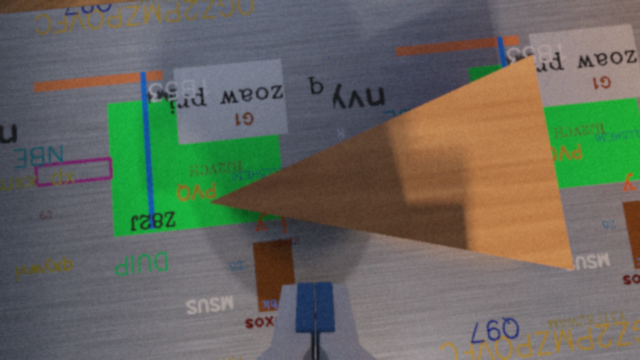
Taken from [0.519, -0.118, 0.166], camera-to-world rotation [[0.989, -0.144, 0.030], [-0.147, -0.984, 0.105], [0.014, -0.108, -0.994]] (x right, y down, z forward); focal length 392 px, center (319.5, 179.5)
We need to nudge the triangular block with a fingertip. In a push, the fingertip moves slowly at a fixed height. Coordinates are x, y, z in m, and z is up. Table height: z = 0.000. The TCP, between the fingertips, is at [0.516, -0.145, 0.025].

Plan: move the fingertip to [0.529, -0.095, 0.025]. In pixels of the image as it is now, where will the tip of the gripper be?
[330, 157]

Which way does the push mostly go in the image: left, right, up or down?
up

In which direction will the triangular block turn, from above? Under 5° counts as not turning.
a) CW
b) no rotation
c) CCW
a
